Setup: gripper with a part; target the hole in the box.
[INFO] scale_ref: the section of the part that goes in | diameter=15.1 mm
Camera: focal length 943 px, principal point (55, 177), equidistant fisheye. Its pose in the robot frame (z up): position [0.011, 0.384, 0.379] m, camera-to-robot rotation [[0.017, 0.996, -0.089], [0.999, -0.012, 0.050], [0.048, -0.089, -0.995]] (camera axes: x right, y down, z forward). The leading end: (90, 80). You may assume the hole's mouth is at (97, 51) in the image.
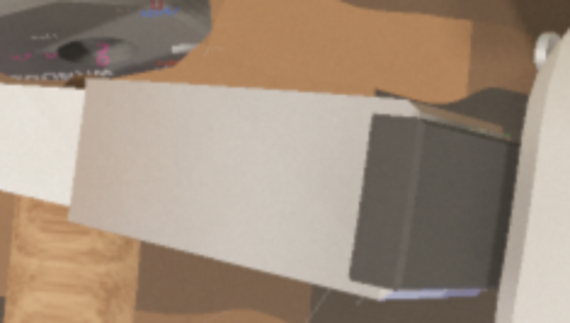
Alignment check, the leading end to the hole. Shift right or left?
right

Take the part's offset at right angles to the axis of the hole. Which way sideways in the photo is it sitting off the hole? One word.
left

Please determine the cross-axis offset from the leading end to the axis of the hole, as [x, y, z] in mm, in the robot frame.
[0.1, 1.8, -1.0]

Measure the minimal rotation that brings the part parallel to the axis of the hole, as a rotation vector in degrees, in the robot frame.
[-1, -1, 7]

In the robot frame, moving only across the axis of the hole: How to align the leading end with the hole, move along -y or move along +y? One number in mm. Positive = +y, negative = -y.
2

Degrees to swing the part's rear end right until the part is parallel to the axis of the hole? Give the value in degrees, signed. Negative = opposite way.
7

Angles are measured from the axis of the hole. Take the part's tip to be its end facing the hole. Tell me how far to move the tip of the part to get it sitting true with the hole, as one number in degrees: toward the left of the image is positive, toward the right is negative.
7°
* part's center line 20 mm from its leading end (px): (82, 176)
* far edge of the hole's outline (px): (98, 64)
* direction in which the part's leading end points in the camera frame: [0.09, -0.98, 0.17]
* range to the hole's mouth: 19.5 cm
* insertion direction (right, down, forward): [-0.02, -0.98, 0.19]
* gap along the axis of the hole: 6 mm
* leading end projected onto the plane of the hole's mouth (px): (89, 49)
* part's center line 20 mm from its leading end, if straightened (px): (93, 176)
